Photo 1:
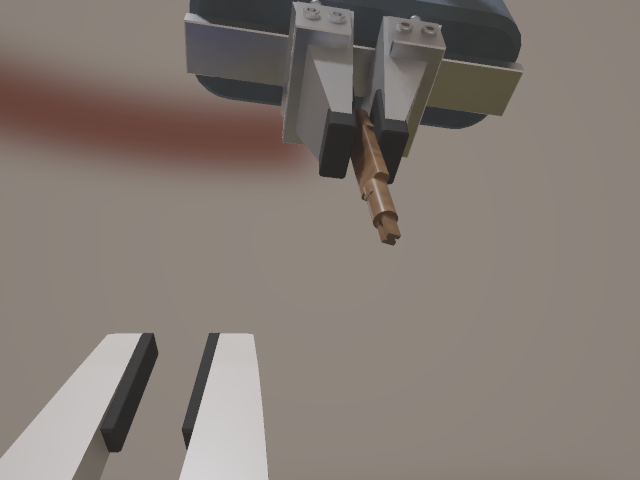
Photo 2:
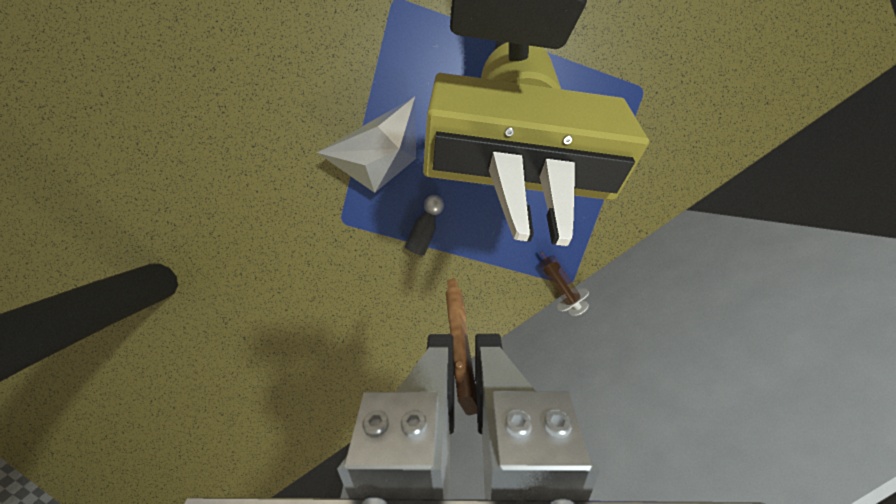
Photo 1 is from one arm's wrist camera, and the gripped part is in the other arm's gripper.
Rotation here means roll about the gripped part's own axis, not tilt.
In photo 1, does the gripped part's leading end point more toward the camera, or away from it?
toward
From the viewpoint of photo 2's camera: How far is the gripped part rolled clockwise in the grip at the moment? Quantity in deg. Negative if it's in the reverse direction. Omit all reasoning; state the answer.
-17
